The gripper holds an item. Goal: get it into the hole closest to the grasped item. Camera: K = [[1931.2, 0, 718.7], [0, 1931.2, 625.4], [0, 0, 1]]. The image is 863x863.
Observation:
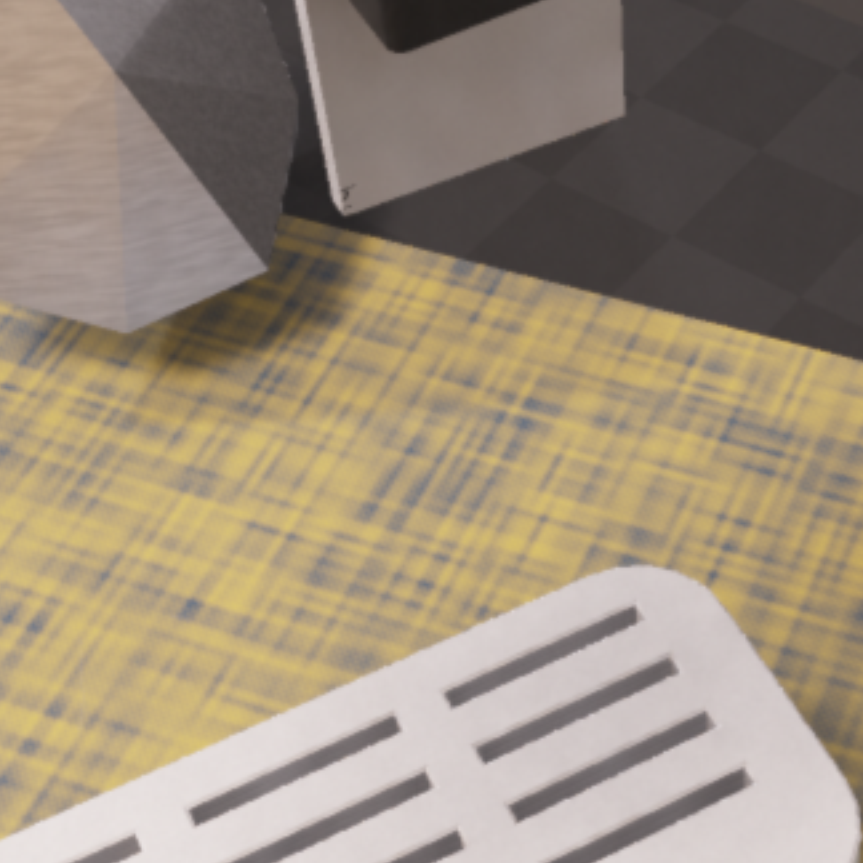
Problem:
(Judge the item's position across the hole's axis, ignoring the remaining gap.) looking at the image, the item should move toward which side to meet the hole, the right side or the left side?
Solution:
the right side
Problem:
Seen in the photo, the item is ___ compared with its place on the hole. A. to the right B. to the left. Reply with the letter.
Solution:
B
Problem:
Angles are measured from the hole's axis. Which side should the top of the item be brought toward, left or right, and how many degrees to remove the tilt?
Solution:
Left, 2°
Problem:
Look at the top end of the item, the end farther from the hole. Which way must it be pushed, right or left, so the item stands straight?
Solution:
Left
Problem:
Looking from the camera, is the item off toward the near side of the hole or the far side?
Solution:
Near side
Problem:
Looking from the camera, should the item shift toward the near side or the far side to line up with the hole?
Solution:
Far side
